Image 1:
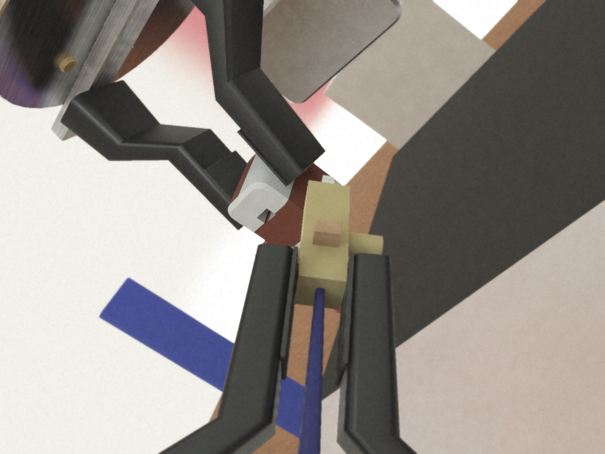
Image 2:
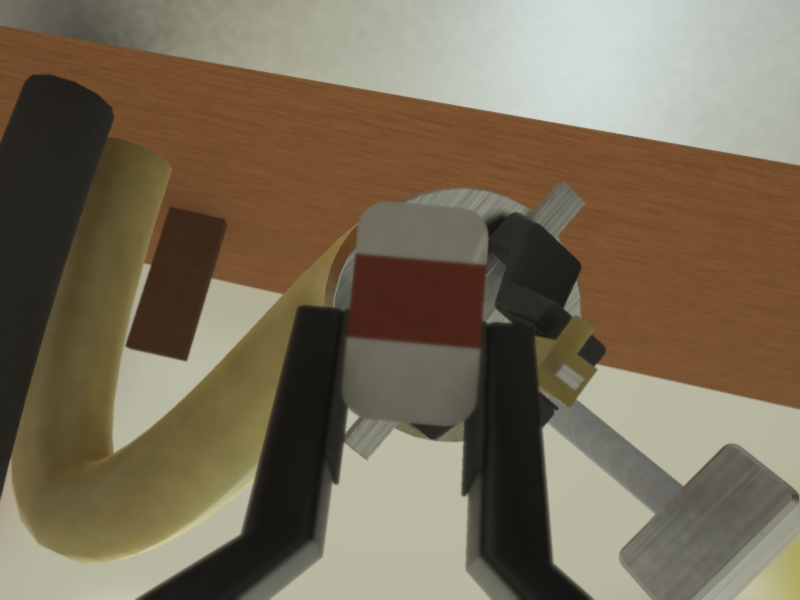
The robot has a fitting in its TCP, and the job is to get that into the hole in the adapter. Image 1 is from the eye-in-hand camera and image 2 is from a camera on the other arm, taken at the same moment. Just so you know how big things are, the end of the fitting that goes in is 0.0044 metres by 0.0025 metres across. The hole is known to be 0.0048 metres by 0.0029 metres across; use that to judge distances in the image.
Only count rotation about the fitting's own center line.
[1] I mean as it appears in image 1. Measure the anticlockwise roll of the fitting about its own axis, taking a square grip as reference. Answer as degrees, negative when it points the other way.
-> -4
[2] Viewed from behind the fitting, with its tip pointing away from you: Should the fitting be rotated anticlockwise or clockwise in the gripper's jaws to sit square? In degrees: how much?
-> 4° anticlockwise
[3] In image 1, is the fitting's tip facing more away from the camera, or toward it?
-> away
